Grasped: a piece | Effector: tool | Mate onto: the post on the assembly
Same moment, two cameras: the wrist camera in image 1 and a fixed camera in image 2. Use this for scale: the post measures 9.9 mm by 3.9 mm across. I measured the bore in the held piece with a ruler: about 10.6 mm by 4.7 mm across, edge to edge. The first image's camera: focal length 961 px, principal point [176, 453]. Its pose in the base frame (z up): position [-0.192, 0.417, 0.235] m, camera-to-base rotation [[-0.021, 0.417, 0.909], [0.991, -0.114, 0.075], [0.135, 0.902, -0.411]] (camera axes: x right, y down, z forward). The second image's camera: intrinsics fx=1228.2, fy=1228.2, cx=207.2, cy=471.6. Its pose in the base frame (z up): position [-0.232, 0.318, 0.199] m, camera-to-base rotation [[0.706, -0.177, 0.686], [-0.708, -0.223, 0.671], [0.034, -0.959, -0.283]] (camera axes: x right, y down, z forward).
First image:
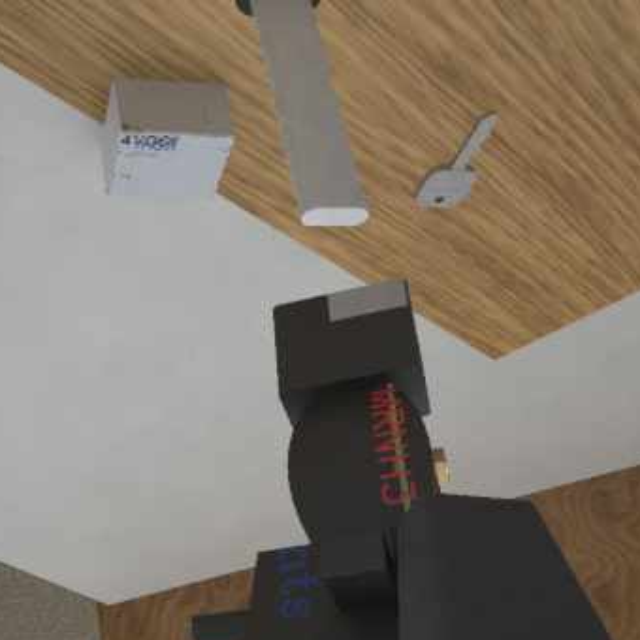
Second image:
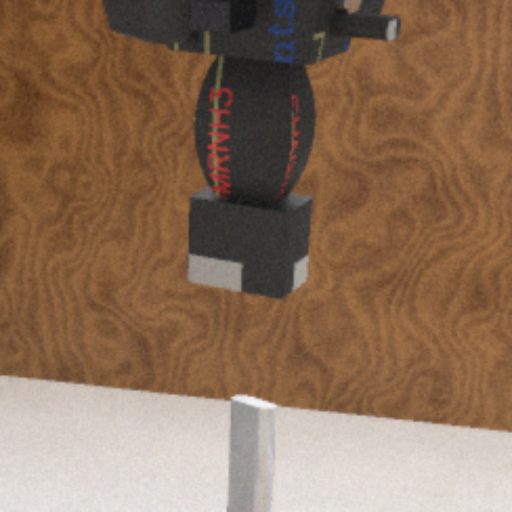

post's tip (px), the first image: [335, 217]
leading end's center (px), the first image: [345, 316]
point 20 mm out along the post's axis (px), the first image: [365, 338]
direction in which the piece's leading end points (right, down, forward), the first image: [0.00, -0.84, 0.54]
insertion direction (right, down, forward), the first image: [-0.14, -0.90, 0.41]
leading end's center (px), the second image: [247, 281]
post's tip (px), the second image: [254, 401]
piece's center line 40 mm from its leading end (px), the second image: [261, 8]
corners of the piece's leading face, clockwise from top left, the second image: [185, 282], [213, 264], [307, 281], [282, 300]
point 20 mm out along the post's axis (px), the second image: [259, 281]
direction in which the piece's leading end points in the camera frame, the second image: [-0.03, 0.89, 0.46]
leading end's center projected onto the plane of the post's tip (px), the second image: [241, 413]
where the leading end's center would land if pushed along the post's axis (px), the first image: [312, 183]
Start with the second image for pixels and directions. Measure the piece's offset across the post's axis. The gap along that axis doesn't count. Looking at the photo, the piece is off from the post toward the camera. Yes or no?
Yes
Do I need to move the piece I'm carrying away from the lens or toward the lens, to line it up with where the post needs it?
I need to move it away from the lens.
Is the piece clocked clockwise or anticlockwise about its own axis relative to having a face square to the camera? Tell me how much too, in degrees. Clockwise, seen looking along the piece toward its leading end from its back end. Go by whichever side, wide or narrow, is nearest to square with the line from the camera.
clockwise, 23°
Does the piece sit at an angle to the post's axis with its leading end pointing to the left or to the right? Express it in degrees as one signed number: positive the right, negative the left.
-1
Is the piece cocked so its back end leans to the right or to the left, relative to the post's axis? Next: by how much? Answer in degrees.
right, 1°
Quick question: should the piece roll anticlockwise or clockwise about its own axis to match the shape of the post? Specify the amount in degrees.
clockwise, 28°
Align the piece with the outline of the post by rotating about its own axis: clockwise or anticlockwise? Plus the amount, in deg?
clockwise, 28°
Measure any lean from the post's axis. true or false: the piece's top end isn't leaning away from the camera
true
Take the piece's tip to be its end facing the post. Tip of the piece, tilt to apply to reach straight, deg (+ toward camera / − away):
11°
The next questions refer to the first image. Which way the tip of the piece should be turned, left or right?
It should be turned to the left.
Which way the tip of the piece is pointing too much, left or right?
It points too much to the right.
